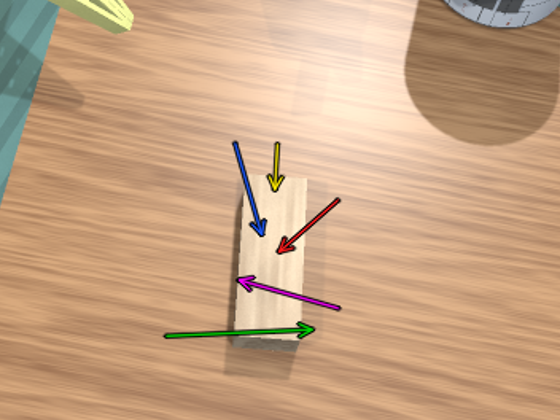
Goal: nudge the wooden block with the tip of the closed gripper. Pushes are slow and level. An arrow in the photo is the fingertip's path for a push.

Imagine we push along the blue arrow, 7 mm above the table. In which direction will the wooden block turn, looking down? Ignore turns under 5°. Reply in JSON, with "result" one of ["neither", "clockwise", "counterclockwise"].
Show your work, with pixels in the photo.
The push goes from (235, 143) to (261, 234).
In the photo, it goes mostly down.
The center of mass is at (270, 261).
The push's line passes through the center of mass.
Pushing down, through the center of mass, slides it with almost no turn.
Answer: {"result": "neither"}
